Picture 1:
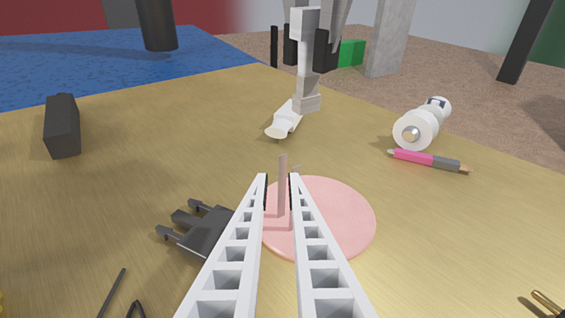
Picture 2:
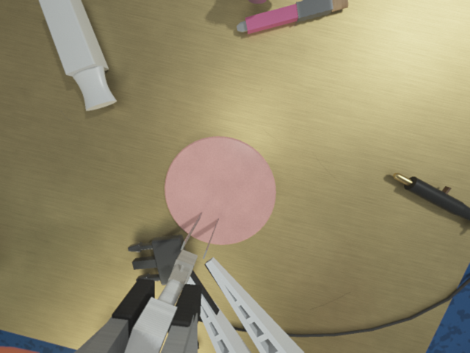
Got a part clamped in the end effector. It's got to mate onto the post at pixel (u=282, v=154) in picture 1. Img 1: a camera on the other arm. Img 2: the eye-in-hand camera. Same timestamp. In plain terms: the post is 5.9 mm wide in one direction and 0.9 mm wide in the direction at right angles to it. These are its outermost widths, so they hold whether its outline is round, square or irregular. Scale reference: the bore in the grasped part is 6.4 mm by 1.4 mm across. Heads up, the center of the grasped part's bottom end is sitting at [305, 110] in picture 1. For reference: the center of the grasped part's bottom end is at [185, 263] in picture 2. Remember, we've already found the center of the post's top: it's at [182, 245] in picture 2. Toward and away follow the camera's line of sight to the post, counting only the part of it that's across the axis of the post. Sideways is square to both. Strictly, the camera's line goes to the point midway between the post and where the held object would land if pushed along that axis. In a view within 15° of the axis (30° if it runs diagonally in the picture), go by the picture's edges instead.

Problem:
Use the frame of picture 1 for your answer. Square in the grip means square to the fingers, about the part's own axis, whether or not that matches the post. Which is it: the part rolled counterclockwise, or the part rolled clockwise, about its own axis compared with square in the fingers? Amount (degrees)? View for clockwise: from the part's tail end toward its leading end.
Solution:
17° clockwise
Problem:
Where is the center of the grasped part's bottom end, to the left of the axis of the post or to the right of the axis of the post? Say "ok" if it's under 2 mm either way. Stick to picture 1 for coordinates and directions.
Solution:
right
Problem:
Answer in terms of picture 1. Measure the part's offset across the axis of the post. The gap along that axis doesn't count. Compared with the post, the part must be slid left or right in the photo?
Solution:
Left
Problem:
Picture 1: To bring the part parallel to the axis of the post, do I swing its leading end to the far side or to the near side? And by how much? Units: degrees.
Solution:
0°
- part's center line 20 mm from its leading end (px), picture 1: [308, 70]
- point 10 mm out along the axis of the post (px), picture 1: [283, 139]
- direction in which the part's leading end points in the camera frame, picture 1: [-0.02, 0.83, 0.55]
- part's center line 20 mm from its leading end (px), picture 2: [171, 293]
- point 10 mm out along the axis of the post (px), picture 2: [177, 255]
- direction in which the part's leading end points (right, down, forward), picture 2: [0.07, -0.21, 0.98]
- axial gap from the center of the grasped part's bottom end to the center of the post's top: 27 mm
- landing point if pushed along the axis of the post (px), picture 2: [198, 237]
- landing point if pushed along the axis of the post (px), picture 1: [302, 155]
